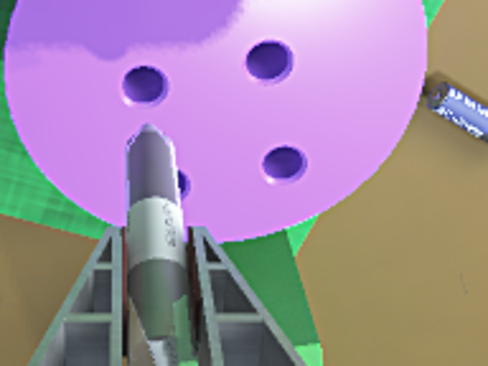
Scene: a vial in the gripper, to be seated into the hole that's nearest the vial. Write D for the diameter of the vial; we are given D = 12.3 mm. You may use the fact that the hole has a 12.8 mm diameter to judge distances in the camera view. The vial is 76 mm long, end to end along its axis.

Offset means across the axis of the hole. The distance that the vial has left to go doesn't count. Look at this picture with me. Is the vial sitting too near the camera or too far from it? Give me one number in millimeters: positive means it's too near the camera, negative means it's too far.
+4.5 mm

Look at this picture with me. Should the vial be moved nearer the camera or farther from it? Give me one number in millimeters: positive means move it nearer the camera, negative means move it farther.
-4.5 mm
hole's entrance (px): x=143, y=87
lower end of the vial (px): x=147, y=127
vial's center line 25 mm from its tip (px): x=151, y=184
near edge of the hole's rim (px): x=142, y=68
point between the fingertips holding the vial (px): x=155, y=252
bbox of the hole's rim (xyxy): [122, 68, 164, 105]
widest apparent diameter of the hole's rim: 43 px
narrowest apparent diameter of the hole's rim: 37 px
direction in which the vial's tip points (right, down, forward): [0.00, -0.46, 0.89]
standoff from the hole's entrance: 30.1 mm
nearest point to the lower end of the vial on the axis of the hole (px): x=146, y=142
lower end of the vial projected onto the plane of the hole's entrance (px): x=144, y=73
